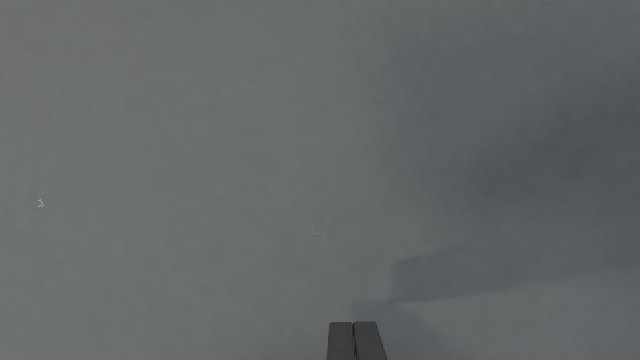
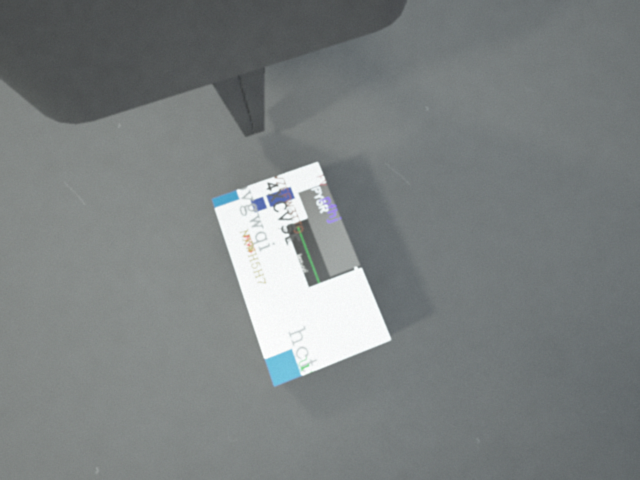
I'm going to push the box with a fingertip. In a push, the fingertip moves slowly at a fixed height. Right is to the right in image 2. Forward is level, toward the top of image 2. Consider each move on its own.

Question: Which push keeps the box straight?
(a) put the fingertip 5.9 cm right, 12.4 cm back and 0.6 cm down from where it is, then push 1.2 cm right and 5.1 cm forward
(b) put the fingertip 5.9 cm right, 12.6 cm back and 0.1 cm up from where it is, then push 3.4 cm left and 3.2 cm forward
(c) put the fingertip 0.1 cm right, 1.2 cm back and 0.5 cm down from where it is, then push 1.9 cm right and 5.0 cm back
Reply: (c)

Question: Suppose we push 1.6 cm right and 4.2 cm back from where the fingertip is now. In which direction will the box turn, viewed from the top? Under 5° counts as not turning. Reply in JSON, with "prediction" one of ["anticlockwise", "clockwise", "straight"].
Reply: {"prediction": "straight"}

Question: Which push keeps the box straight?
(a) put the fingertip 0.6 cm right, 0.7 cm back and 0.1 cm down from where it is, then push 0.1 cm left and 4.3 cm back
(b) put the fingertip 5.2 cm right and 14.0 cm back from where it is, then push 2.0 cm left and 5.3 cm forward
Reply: (b)

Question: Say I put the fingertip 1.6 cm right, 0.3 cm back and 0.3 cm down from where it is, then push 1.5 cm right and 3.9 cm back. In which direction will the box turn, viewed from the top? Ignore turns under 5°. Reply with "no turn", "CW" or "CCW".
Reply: CW

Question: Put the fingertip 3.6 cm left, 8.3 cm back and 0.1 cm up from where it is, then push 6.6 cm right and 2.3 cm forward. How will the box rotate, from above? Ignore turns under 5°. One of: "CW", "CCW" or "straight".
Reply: CW

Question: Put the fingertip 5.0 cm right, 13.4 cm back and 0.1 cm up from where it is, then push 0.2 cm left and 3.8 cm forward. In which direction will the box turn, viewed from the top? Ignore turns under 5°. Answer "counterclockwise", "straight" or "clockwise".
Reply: counterclockwise

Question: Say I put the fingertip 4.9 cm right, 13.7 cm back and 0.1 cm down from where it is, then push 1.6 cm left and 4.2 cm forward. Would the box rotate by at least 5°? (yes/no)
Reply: no

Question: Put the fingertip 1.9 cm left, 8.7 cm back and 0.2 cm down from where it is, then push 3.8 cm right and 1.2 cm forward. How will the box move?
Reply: It slides along with almost no turn.

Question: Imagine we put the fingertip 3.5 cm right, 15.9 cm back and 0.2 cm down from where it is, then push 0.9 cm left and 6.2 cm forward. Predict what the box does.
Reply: It slides along with almost no turn.

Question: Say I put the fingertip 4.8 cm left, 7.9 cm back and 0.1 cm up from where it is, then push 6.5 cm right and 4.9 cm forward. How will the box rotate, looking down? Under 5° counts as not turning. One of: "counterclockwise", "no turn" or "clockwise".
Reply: clockwise

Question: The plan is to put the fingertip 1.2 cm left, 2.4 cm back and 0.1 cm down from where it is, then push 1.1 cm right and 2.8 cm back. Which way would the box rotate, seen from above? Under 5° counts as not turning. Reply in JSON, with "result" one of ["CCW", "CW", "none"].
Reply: {"result": "CCW"}

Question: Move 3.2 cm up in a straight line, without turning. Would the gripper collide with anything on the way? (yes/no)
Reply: no
